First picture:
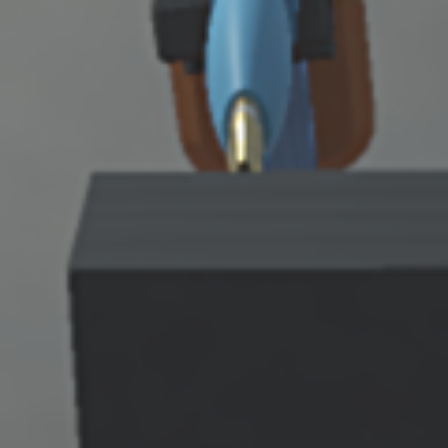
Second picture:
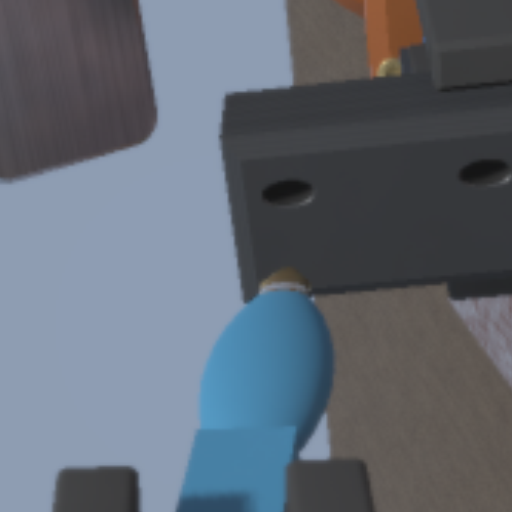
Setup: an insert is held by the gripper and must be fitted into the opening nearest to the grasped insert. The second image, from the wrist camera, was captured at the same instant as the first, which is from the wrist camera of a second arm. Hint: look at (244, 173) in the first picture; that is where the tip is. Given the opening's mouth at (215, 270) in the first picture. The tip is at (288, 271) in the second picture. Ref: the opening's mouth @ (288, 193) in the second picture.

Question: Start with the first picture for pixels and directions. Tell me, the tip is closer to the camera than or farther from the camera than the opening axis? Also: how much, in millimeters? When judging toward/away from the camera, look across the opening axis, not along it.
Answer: 0 mm

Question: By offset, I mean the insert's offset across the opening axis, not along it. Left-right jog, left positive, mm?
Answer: 1 mm

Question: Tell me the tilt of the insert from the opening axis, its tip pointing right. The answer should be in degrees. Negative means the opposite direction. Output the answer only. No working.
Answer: 0

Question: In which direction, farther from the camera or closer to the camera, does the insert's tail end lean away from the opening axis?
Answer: Closer

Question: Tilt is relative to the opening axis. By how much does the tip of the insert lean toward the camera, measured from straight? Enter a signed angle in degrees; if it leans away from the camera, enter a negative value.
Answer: -5°
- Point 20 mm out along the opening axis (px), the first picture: (224, 155)
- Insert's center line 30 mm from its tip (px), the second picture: (256, 435)
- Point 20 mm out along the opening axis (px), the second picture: (286, 275)
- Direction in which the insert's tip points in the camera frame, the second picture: [0.13, -0.50, 0.86]
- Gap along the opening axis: 16 mm
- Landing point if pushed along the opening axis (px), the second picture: (289, 205)
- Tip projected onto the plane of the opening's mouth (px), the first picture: (240, 269)
